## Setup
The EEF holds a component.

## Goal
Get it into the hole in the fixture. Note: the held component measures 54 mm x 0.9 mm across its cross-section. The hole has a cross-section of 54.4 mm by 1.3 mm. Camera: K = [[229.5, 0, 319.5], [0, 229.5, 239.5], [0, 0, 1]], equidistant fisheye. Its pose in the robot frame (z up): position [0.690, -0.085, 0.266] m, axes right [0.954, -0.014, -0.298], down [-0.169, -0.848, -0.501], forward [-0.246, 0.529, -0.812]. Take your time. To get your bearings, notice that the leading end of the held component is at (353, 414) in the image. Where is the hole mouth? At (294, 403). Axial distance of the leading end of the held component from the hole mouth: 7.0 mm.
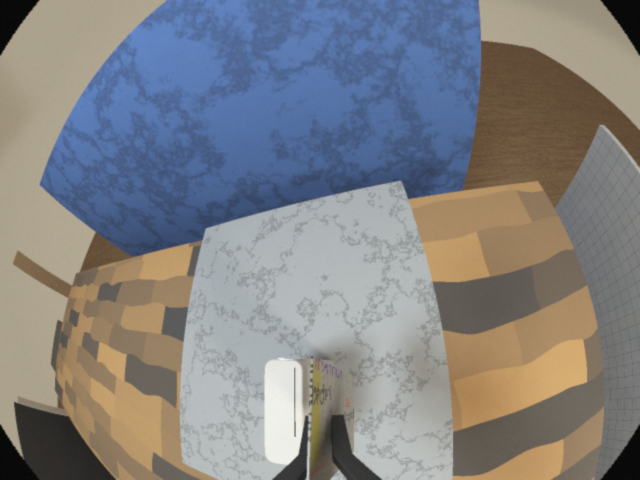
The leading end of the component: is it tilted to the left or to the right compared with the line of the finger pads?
right
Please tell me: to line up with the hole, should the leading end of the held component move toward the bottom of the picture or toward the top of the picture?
up
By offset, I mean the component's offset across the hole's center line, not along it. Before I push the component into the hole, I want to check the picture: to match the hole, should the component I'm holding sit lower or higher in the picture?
higher
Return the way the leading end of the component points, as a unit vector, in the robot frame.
[-0.01, -0.13, -0.99]
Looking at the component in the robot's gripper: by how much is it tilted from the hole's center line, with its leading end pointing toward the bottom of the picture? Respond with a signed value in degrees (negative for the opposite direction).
8
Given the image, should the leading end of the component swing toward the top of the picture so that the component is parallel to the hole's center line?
yes
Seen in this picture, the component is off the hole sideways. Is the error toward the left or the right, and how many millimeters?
Toward the right, 40.9 mm
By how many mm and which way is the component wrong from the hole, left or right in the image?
40.9 mm right
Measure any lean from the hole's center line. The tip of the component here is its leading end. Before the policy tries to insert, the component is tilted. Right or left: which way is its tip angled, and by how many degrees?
Right, 8 degrees
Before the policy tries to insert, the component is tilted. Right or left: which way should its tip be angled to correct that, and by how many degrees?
Left, 8 degrees
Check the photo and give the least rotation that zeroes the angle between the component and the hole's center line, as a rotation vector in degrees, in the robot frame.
[8, 8, -1]
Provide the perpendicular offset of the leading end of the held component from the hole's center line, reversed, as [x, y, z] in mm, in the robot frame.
[-40.3, 7.3, 6.1]
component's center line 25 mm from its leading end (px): (346, 417)
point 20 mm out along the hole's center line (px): (286, 407)
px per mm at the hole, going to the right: 1.4
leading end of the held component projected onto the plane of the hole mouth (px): (353, 412)
